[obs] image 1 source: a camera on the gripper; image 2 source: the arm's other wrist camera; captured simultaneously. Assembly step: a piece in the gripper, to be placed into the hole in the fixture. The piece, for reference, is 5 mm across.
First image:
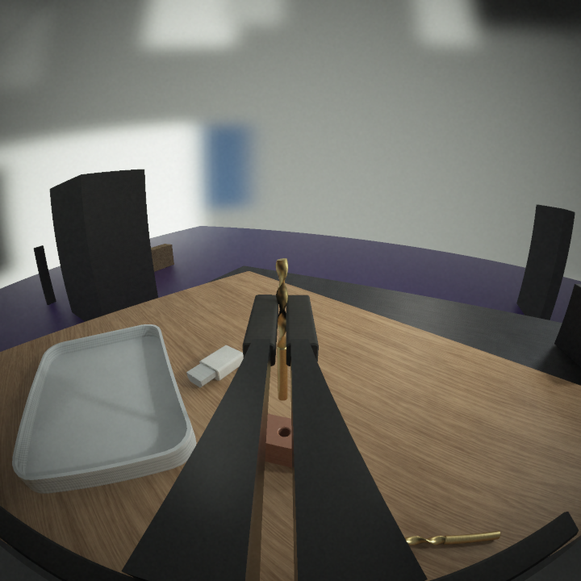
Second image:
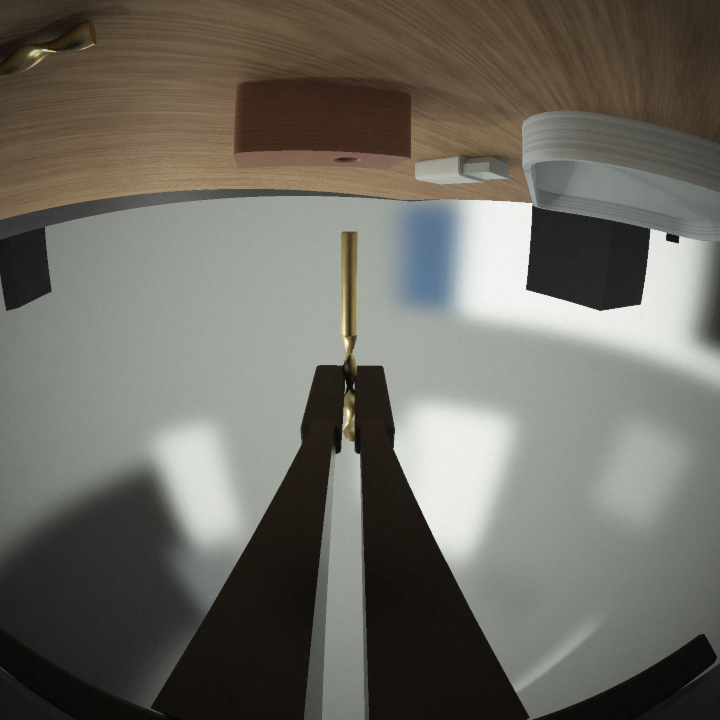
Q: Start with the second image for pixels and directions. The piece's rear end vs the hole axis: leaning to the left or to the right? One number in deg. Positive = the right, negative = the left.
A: 0
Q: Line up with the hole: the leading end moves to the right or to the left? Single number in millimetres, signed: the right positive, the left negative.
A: -1
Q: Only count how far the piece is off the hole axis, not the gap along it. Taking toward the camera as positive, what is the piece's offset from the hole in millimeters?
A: -6 mm
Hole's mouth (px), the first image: x=284, y=431
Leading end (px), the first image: x=282, y=398
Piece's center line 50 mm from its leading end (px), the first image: x=282, y=311
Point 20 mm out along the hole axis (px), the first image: x=284, y=407
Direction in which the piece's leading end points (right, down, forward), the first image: [-0.01, 0.93, 0.37]
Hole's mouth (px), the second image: x=347, y=160
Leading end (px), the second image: x=349, y=231
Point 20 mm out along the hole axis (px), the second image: x=346, y=228
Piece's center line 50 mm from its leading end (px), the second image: x=349, y=383
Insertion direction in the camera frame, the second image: [0.01, -0.93, -0.37]
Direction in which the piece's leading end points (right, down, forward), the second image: [0.01, -0.93, -0.37]
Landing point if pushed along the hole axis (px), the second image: x=349, y=163
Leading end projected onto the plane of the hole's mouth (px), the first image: x=283, y=424
